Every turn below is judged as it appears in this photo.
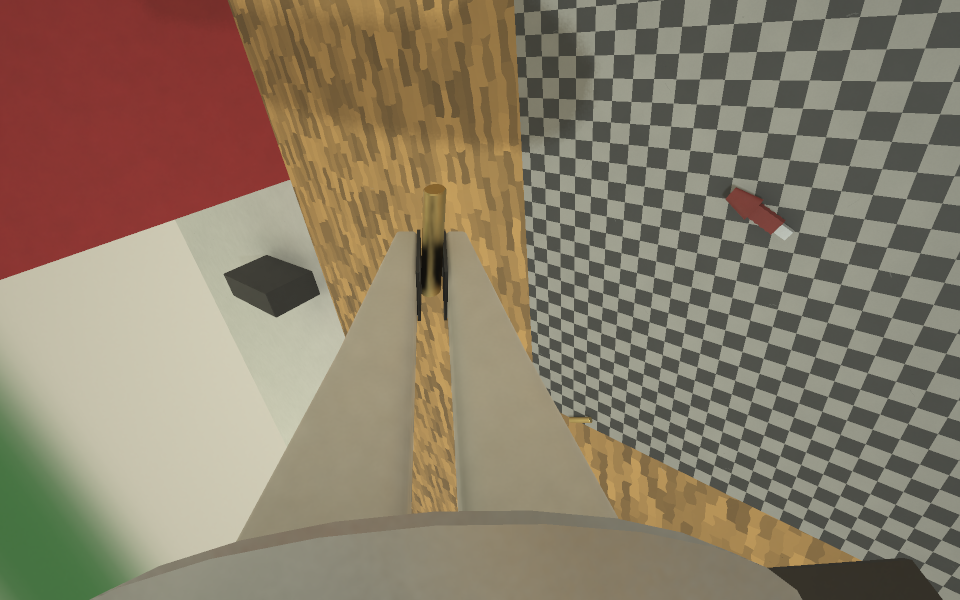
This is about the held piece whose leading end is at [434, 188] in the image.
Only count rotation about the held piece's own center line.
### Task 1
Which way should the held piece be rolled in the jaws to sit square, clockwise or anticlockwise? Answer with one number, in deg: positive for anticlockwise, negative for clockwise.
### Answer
21
